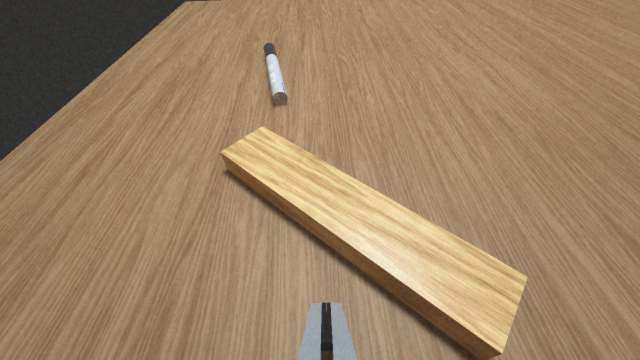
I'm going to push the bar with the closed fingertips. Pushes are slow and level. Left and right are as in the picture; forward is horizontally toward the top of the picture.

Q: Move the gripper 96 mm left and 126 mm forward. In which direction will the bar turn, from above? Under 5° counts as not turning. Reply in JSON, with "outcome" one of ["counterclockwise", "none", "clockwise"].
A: {"outcome": "none"}

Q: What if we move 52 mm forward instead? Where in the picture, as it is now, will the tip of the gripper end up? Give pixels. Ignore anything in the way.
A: [324, 223]
